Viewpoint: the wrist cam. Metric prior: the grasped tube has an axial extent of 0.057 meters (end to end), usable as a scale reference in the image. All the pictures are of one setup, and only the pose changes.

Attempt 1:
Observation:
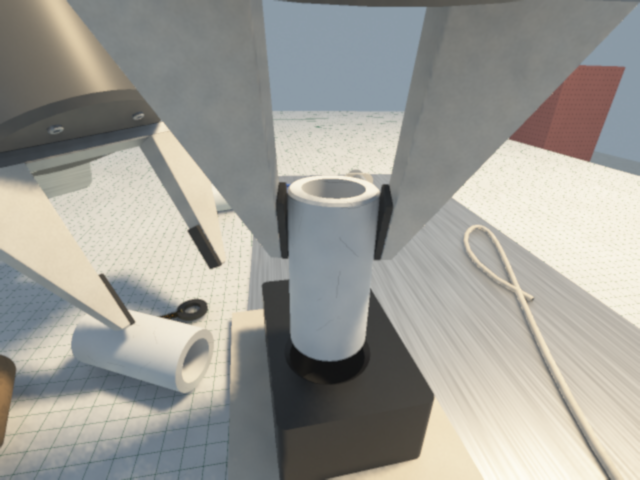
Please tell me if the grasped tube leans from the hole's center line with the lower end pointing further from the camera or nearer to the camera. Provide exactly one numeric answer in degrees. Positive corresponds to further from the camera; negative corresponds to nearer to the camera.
0
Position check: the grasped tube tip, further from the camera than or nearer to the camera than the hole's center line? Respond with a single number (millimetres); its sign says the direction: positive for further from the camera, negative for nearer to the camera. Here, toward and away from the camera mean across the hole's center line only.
-0.2
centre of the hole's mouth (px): (327, 349)
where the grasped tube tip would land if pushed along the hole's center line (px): (327, 349)

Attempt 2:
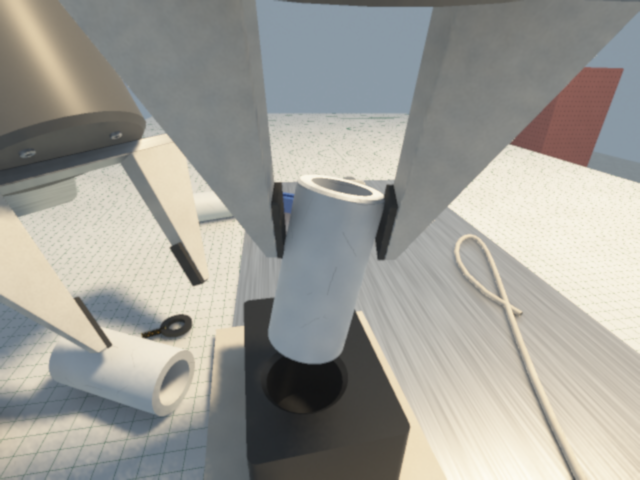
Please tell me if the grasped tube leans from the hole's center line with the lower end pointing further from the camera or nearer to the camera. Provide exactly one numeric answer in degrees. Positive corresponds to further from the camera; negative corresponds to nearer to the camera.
-6
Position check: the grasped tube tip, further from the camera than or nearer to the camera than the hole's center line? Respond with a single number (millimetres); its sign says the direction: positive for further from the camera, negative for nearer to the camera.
2.1
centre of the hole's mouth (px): (304, 375)
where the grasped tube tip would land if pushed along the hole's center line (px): (306, 370)
